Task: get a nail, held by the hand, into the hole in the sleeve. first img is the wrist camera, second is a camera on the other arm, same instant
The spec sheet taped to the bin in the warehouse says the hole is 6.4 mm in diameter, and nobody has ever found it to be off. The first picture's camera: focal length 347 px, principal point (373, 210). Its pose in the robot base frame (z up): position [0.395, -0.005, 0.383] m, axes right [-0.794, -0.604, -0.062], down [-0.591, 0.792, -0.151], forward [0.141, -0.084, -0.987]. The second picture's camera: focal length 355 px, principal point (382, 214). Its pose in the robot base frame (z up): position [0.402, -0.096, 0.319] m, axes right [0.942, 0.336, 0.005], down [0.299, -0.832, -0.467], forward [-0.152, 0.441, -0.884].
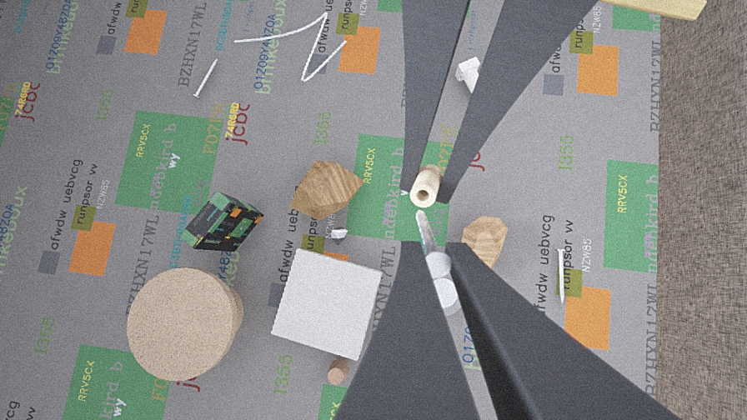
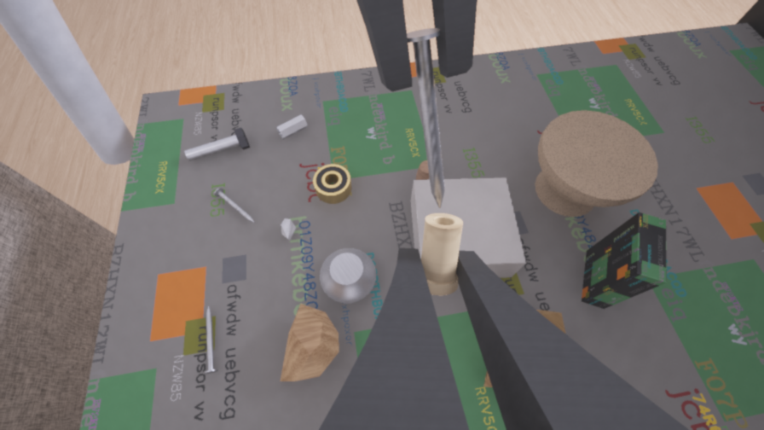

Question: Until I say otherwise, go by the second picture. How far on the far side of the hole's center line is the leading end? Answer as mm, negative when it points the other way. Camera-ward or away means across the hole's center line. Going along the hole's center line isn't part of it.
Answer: 7.1

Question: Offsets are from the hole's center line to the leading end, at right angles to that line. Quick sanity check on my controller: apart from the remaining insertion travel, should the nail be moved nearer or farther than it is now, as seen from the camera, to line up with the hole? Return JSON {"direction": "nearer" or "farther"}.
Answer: {"direction": "nearer"}

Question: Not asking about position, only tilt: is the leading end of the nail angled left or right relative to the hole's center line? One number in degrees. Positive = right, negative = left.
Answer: 10.6

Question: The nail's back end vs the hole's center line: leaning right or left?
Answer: left

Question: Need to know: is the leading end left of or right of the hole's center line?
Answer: left

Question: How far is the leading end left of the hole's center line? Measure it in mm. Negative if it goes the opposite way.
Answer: 1.9

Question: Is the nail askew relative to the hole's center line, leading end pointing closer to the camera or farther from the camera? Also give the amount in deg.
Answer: 14.0 degrees farther

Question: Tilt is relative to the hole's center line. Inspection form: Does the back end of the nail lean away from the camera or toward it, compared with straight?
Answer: The back end leans 14.0° toward the camera.
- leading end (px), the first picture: (419, 210)
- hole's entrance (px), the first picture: (422, 196)
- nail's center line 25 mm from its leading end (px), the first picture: (425, 230)
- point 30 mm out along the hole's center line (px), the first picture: (411, 226)
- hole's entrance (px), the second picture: (444, 220)
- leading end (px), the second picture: (439, 207)
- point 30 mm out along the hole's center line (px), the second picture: (456, 127)
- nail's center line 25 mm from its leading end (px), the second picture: (432, 140)
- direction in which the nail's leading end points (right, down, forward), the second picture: [0.18, 0.80, 0.57]
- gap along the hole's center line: 1.5 mm
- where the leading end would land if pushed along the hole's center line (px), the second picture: (439, 211)
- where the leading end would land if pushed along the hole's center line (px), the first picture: (419, 208)
